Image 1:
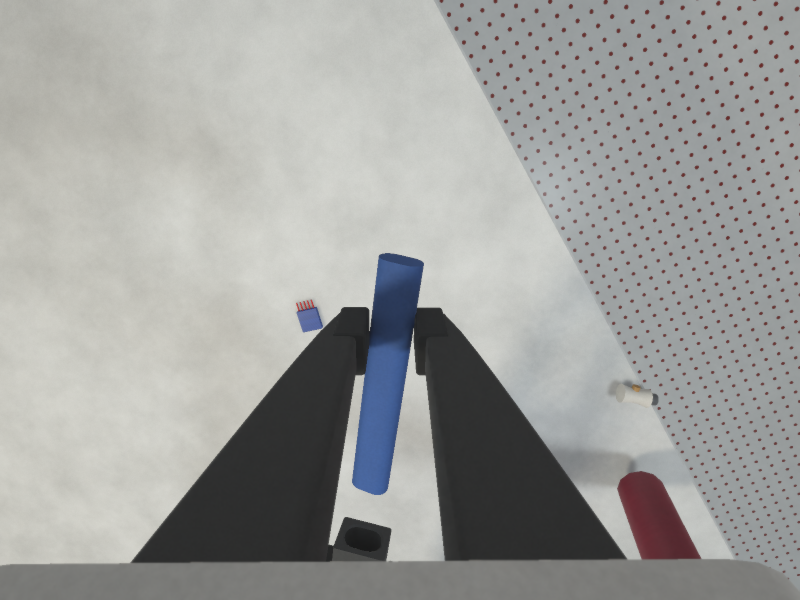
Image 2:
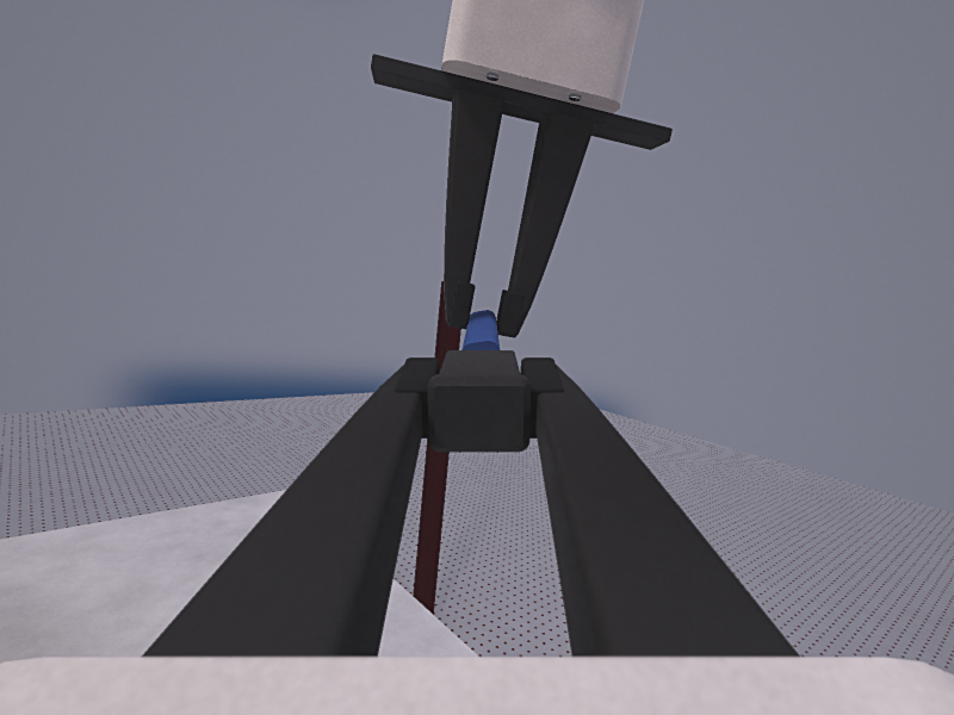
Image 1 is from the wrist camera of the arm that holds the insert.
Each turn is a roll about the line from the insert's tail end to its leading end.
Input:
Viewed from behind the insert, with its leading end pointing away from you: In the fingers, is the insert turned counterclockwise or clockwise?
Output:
clockwise

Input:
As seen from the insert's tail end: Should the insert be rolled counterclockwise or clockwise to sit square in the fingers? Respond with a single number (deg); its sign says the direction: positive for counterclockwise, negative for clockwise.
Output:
+19

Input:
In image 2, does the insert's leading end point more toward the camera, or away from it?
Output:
toward

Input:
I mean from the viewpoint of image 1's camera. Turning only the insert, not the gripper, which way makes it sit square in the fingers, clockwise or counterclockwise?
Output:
counterclockwise
